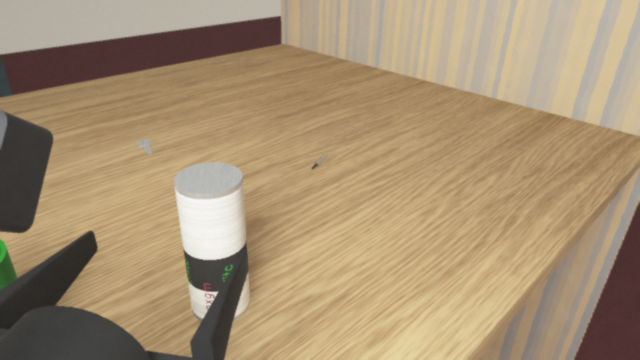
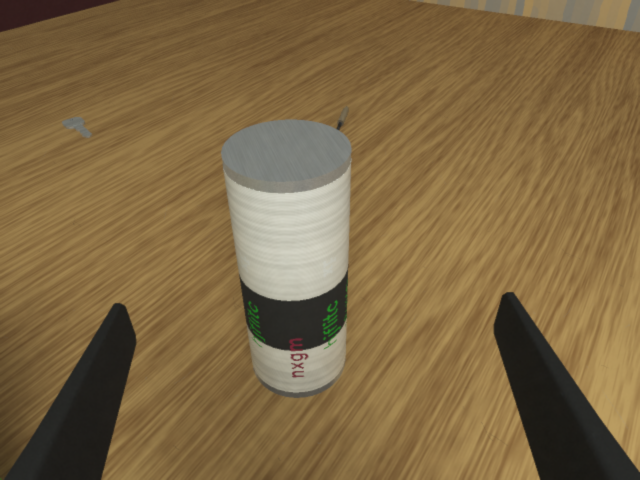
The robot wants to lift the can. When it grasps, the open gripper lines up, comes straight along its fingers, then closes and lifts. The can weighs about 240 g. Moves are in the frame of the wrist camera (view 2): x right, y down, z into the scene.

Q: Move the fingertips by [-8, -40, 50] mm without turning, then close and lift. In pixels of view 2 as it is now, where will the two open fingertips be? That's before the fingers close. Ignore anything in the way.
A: [159, 188] and [426, 181]

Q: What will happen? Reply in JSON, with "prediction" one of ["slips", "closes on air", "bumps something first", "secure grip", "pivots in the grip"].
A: {"prediction": "closes on air"}
